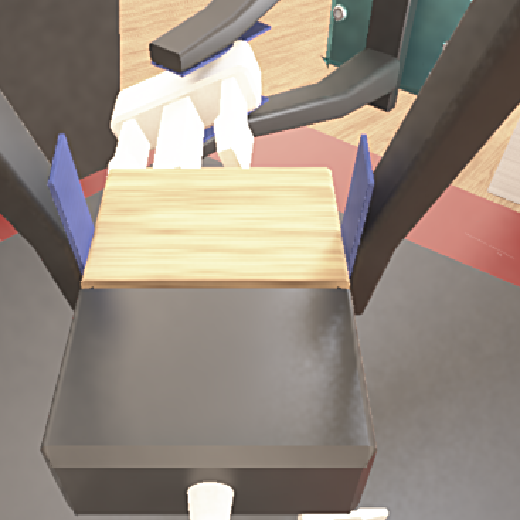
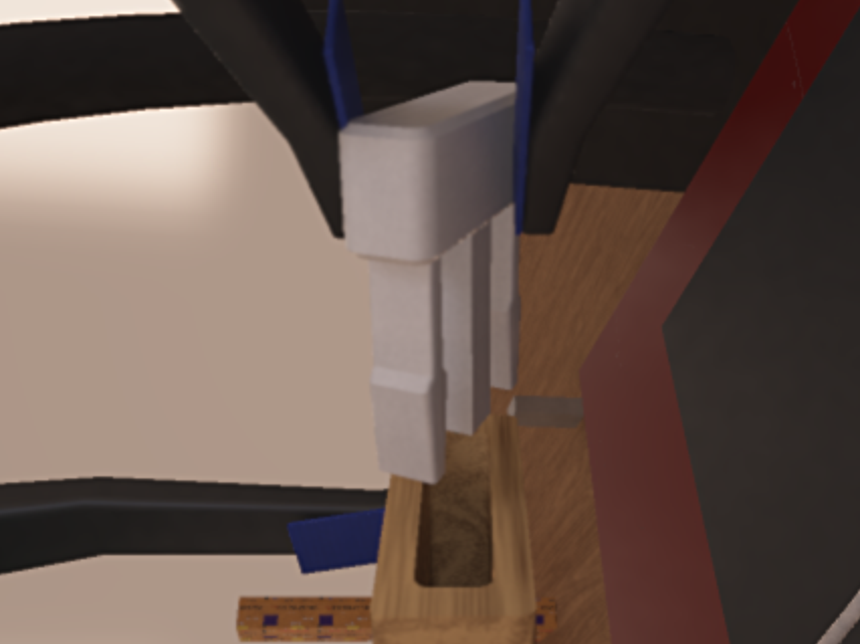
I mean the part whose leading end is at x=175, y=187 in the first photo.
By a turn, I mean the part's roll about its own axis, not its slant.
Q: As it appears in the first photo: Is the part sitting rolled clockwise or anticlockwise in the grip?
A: Anticlockwise
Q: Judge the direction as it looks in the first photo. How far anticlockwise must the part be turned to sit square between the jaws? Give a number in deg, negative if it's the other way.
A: -23
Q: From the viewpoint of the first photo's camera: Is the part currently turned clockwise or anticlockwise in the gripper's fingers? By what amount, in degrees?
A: 23 degrees anticlockwise
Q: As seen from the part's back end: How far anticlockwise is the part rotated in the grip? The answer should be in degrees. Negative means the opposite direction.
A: -23
